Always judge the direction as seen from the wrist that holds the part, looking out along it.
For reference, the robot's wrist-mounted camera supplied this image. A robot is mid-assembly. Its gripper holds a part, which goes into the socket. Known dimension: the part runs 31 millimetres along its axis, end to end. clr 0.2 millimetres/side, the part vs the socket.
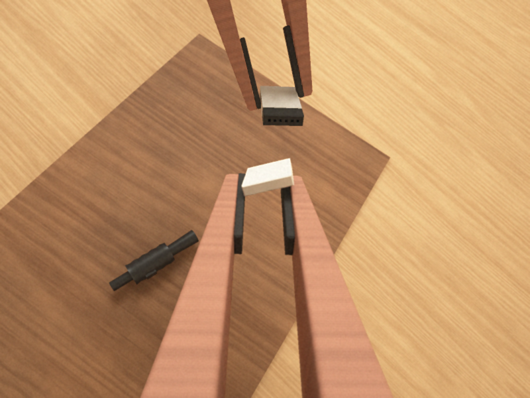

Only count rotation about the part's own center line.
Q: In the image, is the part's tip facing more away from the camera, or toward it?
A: away

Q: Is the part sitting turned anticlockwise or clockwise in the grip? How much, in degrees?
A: anticlockwise, 16°

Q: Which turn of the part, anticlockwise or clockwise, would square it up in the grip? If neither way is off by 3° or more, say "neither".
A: clockwise
